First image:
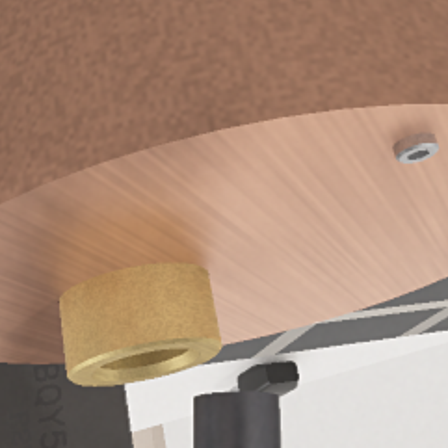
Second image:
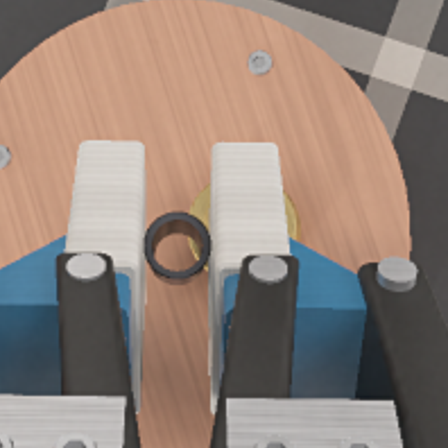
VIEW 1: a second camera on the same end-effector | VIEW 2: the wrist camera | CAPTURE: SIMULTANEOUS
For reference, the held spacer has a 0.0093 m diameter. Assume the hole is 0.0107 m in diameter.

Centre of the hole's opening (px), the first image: [146, 365]
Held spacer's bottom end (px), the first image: [236, 397]
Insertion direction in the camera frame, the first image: [-0.20, -0.82, 0.53]
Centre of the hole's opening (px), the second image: [240, 227]
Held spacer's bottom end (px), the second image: [177, 255]
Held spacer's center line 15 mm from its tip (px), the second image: [177, 250]
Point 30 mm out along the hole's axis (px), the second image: [211, 217]
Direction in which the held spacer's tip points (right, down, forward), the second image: [0.01, 0.13, 0.99]
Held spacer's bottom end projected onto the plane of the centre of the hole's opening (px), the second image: [184, 256]
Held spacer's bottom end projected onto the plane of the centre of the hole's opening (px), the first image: [224, 338]
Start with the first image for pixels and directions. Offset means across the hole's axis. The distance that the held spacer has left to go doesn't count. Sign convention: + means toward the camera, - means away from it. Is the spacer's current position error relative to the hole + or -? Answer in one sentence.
The error is +.
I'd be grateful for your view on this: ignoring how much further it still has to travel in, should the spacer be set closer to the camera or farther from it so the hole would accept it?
farther
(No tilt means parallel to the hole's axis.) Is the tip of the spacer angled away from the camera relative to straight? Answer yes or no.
no
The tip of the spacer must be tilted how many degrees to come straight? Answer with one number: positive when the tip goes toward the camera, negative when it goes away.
-2°
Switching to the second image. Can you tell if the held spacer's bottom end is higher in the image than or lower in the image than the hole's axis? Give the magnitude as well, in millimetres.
5 mm lower
